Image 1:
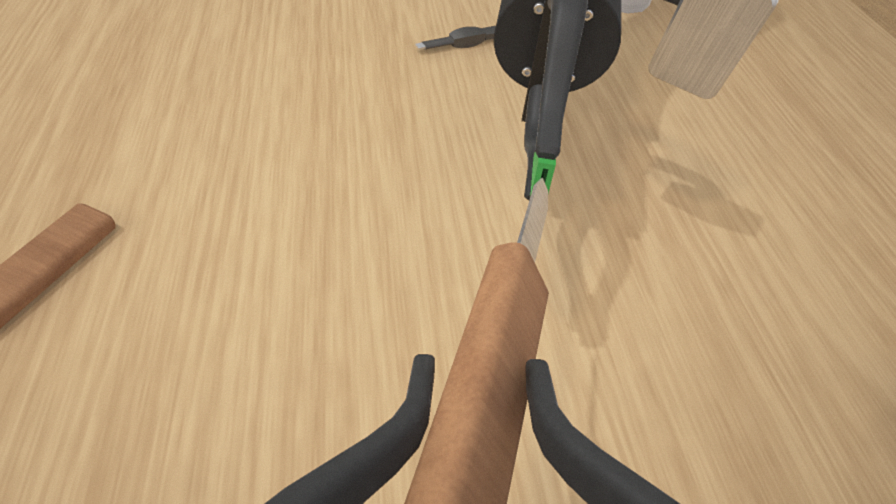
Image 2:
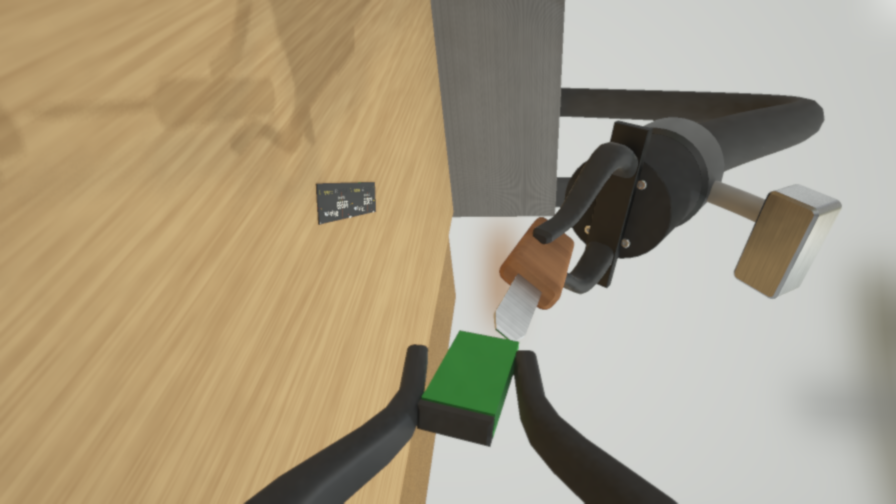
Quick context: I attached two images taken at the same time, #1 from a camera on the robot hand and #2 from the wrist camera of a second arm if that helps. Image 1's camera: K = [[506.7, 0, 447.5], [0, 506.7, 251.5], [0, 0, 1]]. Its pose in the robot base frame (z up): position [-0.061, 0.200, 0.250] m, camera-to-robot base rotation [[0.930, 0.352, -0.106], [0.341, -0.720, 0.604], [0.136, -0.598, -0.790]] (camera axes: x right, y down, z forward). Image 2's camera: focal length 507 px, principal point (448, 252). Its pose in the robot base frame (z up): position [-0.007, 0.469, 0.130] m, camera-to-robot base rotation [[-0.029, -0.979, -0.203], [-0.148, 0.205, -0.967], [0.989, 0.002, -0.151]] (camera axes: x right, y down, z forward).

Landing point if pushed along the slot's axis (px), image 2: (499, 347)
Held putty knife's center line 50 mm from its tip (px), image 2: (530, 281)
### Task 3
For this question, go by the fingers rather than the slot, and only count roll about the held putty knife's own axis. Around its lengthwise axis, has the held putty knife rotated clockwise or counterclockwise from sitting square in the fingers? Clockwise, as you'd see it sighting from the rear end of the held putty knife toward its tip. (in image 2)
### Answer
Counterclockwise
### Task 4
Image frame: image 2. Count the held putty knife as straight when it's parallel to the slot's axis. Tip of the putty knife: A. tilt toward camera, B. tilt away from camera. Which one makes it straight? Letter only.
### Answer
B
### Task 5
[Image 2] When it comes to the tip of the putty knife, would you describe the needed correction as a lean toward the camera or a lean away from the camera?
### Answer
Away
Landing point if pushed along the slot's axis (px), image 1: (544, 175)
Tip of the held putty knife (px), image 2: (503, 335)
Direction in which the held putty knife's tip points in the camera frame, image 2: [-0.29, 0.24, -0.93]
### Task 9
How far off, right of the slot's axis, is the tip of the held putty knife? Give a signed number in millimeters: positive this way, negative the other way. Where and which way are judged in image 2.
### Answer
3
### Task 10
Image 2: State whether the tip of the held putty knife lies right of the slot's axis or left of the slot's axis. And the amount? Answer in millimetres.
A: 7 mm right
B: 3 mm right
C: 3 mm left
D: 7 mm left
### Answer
B
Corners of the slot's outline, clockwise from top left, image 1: (542, 168), (548, 169), (542, 194), (536, 193)
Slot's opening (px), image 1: (542, 181)
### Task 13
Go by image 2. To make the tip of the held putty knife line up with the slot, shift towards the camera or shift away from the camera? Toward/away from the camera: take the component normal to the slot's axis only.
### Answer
Away
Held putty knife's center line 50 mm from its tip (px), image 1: (519, 277)
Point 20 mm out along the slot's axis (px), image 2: (503, 311)
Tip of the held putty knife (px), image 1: (544, 184)
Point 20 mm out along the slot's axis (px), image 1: (540, 214)
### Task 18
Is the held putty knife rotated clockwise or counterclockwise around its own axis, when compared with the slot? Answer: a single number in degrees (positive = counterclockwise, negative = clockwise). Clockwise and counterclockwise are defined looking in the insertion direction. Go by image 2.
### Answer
32
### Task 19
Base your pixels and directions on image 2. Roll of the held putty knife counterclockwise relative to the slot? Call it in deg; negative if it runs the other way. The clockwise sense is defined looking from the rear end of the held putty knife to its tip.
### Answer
32
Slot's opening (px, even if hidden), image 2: (488, 346)
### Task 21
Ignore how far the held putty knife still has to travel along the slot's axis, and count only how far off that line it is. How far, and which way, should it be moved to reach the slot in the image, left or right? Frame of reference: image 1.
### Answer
1 mm left
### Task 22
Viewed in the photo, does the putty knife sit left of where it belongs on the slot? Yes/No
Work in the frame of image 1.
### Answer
No
